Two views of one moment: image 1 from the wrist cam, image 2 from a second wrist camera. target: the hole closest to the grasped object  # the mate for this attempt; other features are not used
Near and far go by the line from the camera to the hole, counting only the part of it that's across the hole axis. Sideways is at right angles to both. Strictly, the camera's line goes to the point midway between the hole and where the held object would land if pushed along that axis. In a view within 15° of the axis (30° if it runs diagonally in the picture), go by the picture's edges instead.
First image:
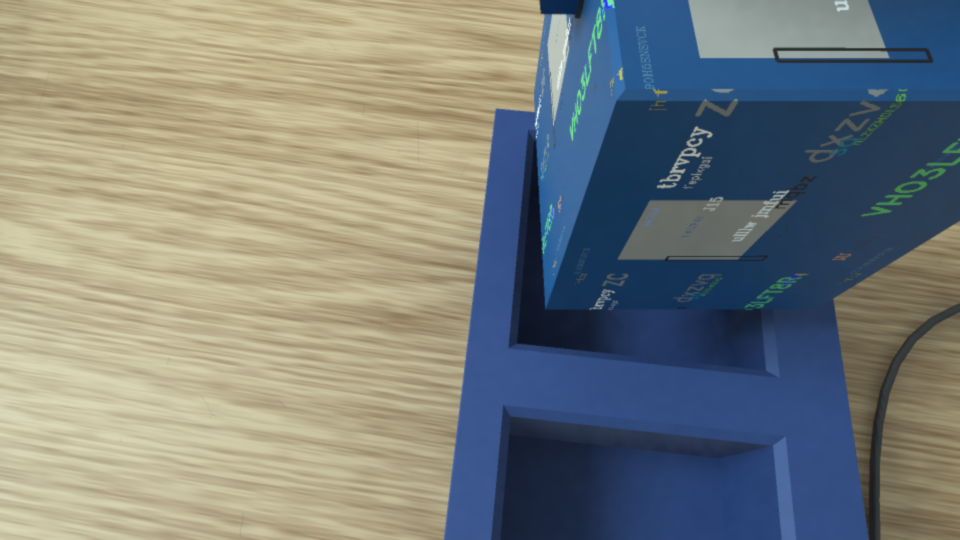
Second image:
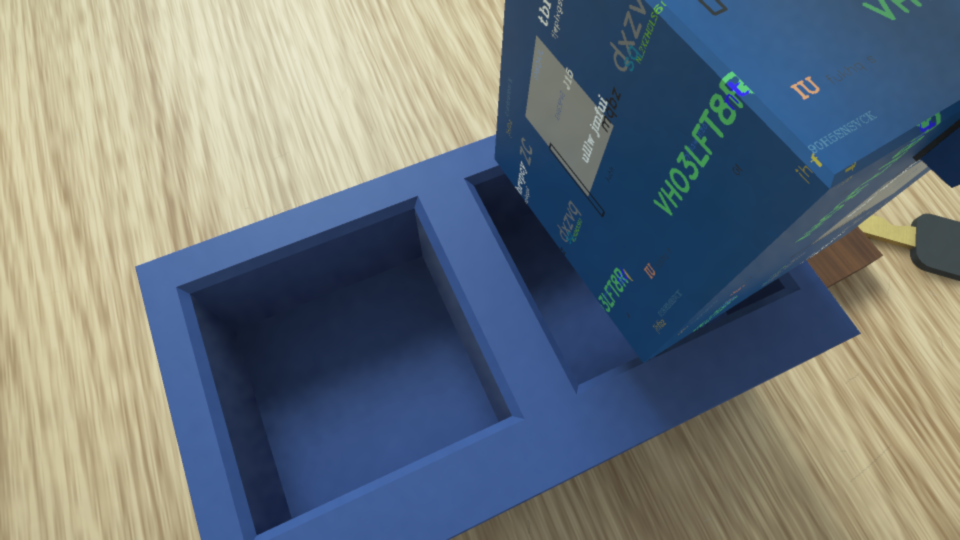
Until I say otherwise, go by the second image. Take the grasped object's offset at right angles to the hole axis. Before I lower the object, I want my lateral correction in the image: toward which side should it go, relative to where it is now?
The left.
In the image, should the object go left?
Yes
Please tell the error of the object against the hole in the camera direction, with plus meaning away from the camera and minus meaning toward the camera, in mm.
+5 mm
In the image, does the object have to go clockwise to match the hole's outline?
Yes.
